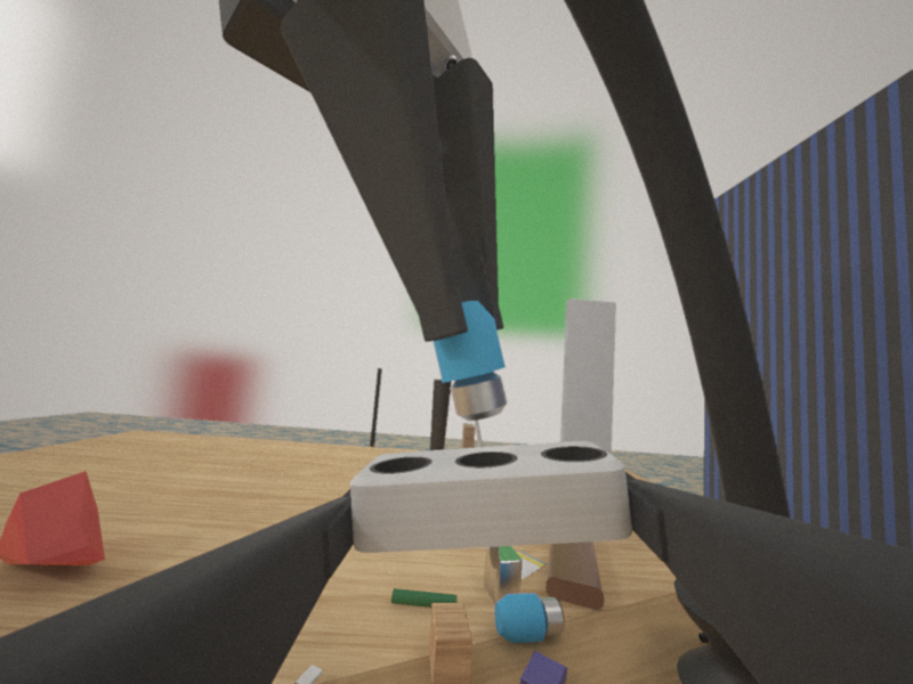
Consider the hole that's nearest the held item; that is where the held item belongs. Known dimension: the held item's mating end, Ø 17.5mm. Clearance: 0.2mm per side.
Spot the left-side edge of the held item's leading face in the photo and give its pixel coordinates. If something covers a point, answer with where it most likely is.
(465, 419)

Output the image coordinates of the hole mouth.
(486, 459)

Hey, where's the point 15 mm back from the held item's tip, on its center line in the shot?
(473, 371)

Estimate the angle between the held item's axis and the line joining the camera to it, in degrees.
80

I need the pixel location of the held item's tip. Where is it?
(483, 415)

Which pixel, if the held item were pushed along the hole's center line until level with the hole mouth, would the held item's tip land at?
(487, 460)

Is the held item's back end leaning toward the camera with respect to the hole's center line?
yes

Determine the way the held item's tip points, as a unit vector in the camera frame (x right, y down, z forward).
[0.23, 0.97, -0.05]

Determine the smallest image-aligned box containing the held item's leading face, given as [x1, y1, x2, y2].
[465, 410, 501, 421]

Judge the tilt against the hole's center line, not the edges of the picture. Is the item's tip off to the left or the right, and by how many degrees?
The right, 9°

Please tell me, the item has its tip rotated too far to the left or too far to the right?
Too far to the right.

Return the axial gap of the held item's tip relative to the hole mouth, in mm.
14.6

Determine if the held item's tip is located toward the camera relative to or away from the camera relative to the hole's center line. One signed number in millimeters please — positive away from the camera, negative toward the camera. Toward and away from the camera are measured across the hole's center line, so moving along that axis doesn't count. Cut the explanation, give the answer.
-2.1
